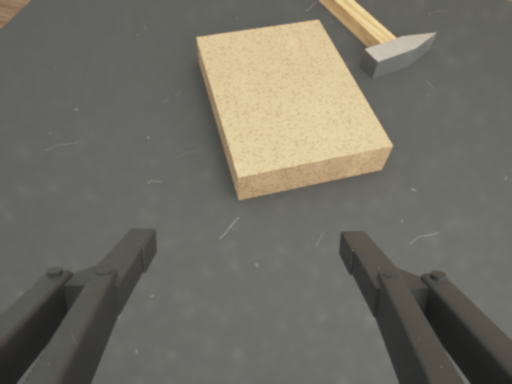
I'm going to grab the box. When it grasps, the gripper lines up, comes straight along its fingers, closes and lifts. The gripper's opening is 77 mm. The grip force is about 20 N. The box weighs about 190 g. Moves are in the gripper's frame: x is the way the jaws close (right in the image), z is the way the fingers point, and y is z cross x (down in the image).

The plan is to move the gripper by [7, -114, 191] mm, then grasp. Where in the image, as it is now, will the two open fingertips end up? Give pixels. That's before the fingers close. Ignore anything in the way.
[211, 12] and [308, 14]

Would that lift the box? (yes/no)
no

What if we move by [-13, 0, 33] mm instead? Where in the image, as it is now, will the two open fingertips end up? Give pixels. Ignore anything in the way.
[144, 213] and [299, 215]

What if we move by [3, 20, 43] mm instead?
[182, 242] and [326, 243]
